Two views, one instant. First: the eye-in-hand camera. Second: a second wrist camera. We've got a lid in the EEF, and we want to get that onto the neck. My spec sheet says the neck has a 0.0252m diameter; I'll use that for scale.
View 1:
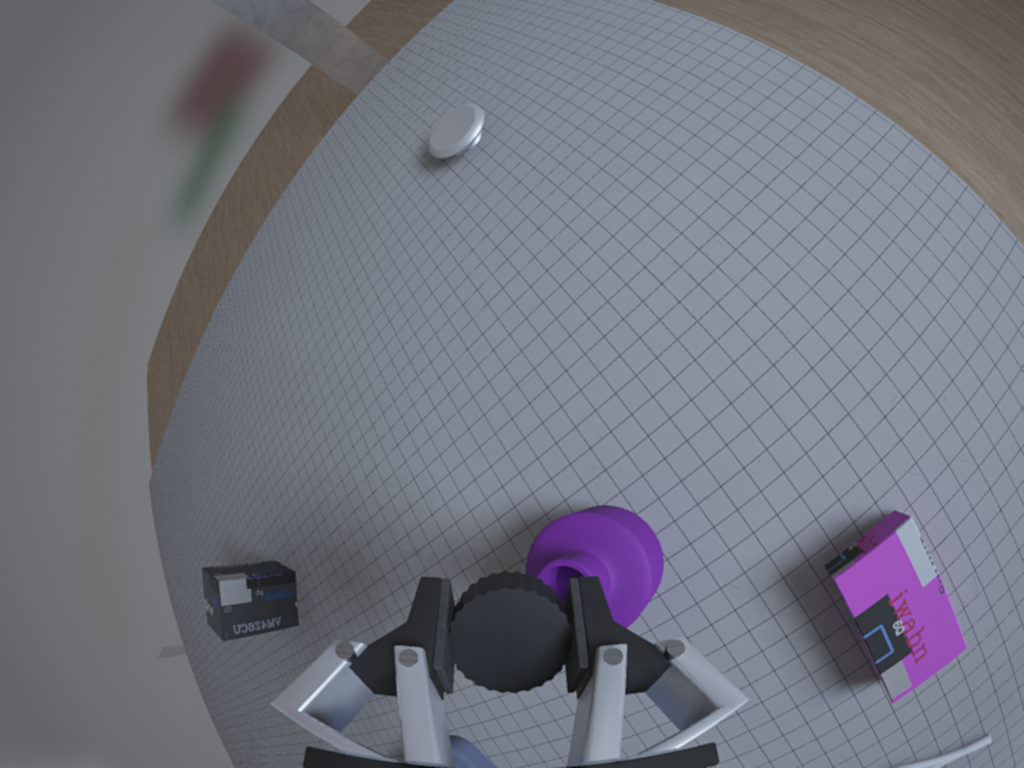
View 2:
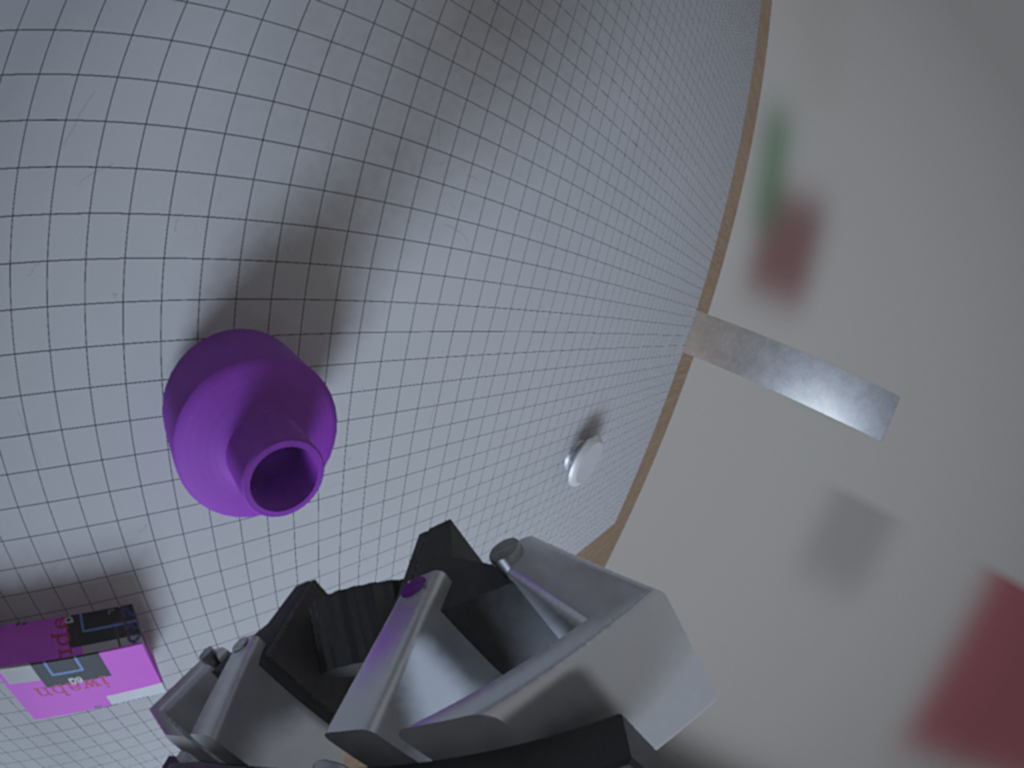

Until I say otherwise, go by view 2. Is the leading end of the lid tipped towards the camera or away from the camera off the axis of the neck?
towards

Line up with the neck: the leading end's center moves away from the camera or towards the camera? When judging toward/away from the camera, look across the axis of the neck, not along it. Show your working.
View 2: leading end at (380, 601), neck at (285, 480)
View 1: leading end at (509, 621), neck at (564, 592)
Let g be the gap along the axis, d the offset away from view 2's camera, and s the offset to the right in view 2
s ≈ -0.4 mm
In view 2 it looks 31.9 mm out along the axis: 0.66 g + 0.75 d = 31.9
In view 1 it looks 17.3 mm out along the axis: 0.49 g - 0.79 d + 0.36 s = 17.3
Solving: g = 43.1 mm, d = 4.6 mm
Answer: towards

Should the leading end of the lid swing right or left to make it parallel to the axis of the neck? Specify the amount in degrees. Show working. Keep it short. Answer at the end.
Leading end at (380, 601)
10 mm back along its center line: (391, 646)
If it were straight, that would be at (410, 633)
The difference has a component of 22.9 px left
At about 4.7 px/mm, that's 22.9 / 4.7 = 4.9 mm
Its tail end leans asin(4.9 / 10) = 29° that way, so its leading end points right
Answer: left, 29 degrees

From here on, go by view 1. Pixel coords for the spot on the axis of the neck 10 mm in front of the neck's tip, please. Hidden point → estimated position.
(553, 600)

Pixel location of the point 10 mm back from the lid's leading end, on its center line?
(510, 637)

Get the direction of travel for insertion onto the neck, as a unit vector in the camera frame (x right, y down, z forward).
[0.51, 0.15, 0.85]

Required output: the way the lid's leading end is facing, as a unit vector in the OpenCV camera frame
[-0.02, 0.13, 0.99]

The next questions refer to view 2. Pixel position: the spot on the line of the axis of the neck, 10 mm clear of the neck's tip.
(300, 502)

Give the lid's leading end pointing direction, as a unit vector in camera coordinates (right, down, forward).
[-0.32, -0.73, 0.61]

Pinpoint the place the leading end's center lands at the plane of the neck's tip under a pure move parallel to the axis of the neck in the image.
(291, 491)

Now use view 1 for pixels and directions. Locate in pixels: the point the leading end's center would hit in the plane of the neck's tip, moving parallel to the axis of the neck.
(571, 582)
